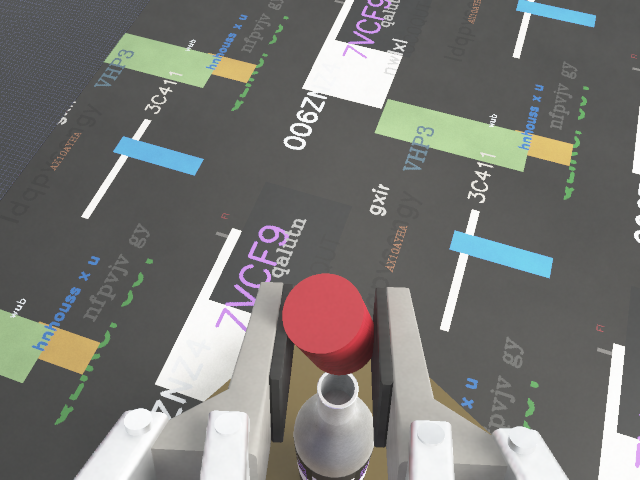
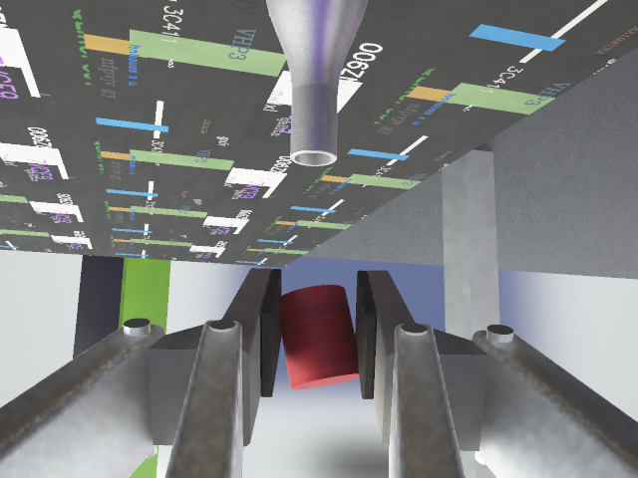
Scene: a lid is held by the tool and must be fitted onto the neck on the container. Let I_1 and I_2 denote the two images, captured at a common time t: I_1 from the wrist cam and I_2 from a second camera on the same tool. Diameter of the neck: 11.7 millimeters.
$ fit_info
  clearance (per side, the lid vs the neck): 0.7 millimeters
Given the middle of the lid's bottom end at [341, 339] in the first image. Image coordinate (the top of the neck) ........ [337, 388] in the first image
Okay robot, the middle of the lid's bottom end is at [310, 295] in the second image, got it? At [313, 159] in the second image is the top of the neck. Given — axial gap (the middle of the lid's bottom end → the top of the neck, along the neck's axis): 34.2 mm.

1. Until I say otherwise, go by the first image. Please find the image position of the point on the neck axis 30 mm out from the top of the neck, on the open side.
[340, 349]

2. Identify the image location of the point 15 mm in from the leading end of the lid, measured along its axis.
[328, 320]

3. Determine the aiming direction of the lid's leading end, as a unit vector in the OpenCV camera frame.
[0.21, 0.40, 0.89]

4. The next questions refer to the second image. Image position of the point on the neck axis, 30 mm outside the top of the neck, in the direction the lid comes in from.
[311, 277]

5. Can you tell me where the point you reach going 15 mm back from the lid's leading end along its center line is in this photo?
[322, 356]

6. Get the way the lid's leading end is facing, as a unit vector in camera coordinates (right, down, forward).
[-0.19, -0.93, 0.32]

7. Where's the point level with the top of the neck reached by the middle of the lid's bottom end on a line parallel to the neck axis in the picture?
[313, 160]

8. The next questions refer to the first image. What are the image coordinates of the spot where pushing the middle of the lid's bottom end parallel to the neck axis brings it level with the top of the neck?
[337, 385]

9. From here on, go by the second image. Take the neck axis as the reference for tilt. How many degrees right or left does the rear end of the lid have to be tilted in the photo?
12° left.

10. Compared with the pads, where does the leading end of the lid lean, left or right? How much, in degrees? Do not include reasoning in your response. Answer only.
12° left

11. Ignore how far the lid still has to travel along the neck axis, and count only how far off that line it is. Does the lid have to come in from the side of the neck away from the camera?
Yes

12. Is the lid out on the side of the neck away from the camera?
Yes

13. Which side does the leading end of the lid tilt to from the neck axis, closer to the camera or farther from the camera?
Farther

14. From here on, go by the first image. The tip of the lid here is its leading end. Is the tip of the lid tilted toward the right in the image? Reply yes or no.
yes

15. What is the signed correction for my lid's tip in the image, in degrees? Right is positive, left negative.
-12°
